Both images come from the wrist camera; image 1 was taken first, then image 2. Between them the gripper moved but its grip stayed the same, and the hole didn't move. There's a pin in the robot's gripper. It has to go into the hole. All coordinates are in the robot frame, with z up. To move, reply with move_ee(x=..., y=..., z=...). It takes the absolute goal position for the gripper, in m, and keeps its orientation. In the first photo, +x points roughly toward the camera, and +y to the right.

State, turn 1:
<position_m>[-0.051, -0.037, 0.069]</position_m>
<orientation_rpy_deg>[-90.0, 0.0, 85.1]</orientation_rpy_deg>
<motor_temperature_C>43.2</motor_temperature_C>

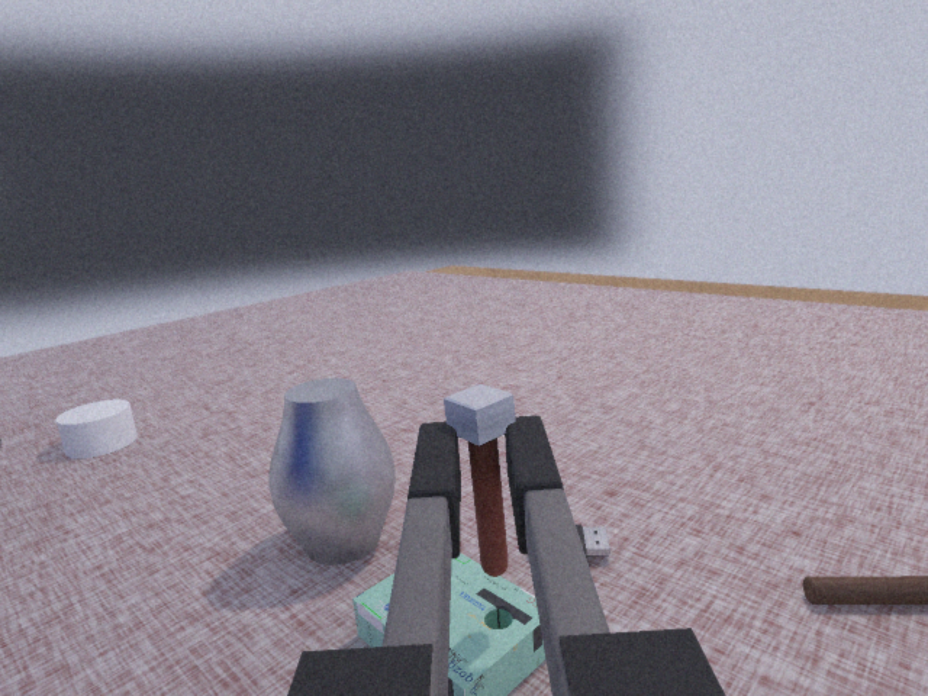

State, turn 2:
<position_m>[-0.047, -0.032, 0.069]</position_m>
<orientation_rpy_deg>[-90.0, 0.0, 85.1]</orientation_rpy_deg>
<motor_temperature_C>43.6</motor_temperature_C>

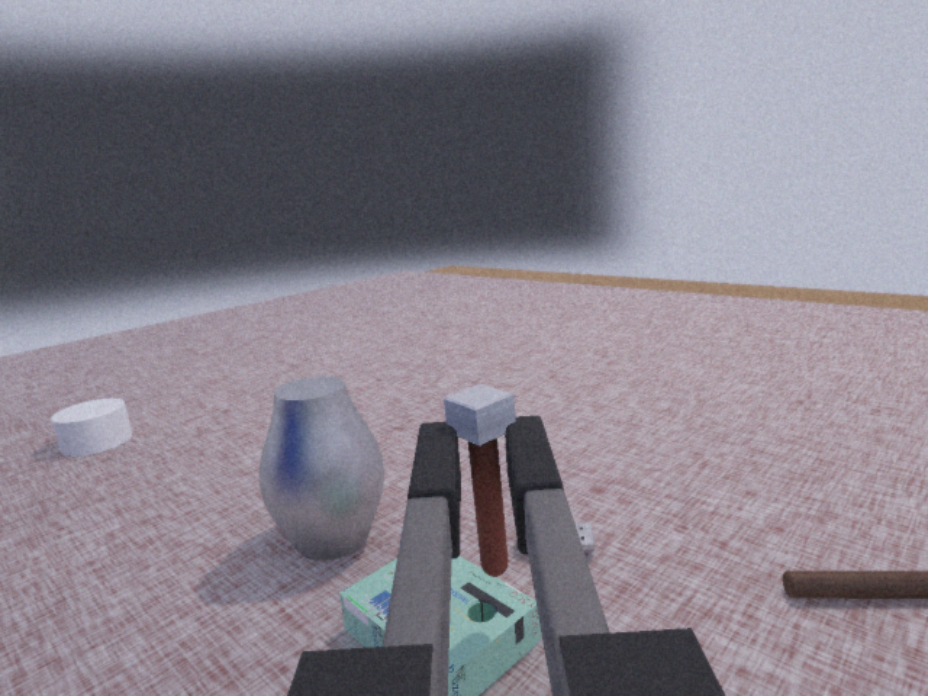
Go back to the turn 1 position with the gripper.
move_ee(x=-0.051, y=-0.037, z=0.069)
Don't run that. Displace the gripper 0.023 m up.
move_ee(x=-0.047, y=-0.032, z=0.092)
